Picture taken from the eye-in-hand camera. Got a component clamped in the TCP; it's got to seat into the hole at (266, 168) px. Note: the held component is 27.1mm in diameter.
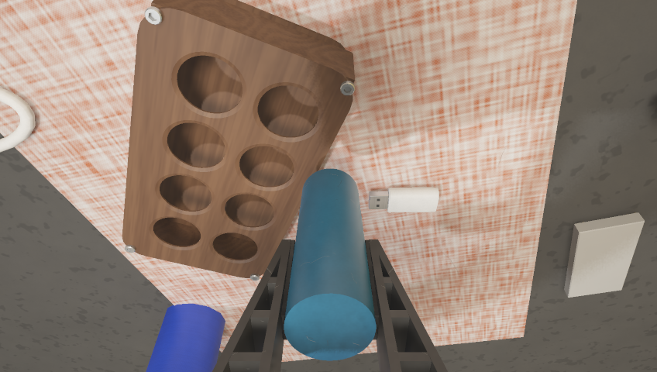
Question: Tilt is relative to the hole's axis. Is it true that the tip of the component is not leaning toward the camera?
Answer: Yes

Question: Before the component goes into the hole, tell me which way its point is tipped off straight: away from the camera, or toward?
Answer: Away

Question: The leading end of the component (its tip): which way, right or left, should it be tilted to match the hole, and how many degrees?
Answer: Left, 2°

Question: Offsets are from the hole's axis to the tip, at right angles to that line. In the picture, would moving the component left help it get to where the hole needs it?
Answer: Yes

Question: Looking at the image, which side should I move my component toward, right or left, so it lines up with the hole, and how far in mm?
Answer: Left, 32.5 mm

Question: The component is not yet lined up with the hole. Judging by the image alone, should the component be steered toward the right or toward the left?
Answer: Toward the left
